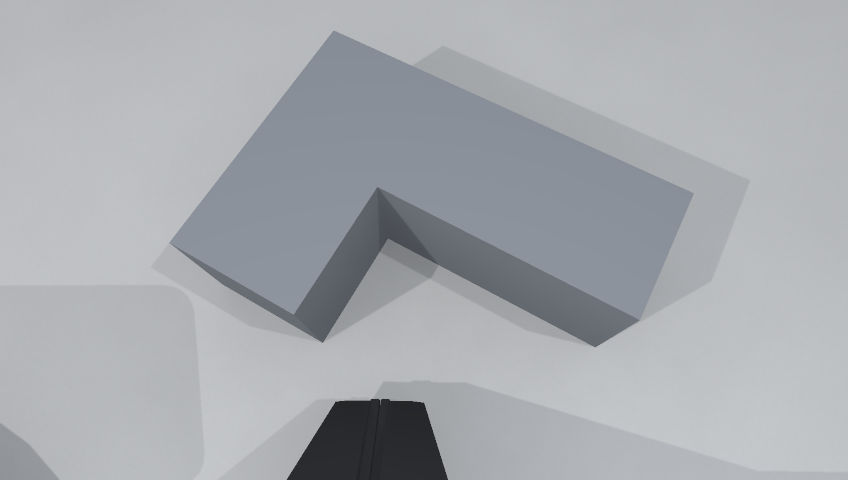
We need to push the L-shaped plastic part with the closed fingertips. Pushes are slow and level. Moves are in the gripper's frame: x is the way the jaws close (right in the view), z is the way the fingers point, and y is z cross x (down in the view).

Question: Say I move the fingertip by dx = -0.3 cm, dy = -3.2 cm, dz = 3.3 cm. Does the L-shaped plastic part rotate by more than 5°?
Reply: Yes.
